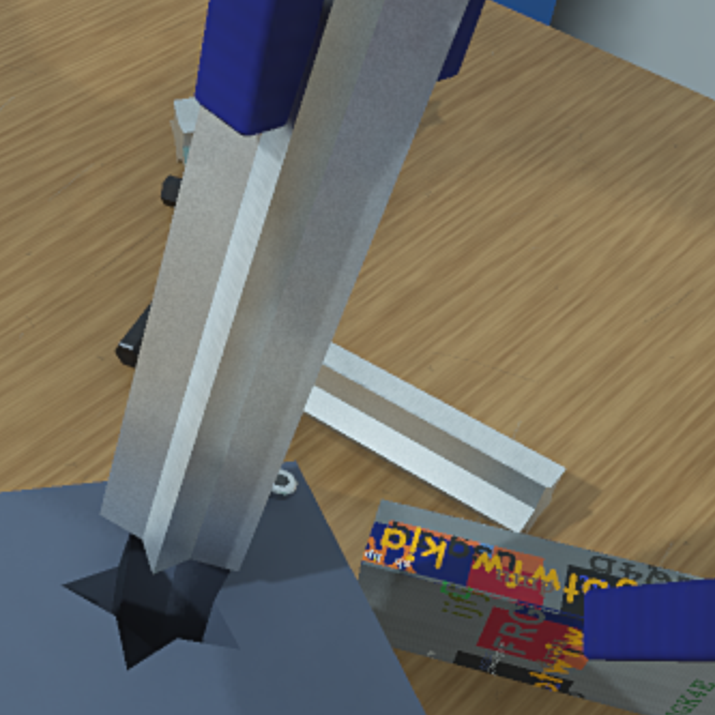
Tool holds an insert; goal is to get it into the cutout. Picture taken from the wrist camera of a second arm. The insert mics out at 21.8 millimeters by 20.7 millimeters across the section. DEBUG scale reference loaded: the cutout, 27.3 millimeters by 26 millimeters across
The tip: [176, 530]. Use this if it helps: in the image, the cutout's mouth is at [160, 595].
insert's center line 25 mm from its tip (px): [224, 382]
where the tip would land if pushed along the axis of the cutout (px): [172, 547]
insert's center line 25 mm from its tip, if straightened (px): [205, 397]
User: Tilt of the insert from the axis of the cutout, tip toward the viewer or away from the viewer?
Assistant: toward
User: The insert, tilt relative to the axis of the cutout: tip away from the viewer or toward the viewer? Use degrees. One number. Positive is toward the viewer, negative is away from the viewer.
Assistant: 10
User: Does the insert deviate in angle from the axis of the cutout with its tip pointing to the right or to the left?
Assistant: left
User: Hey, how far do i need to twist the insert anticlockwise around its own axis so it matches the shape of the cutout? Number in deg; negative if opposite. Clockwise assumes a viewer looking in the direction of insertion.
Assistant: 1
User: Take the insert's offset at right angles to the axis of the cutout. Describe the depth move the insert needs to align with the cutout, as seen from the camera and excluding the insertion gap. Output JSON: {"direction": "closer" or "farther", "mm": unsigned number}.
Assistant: {"direction": "closer", "mm": 10}
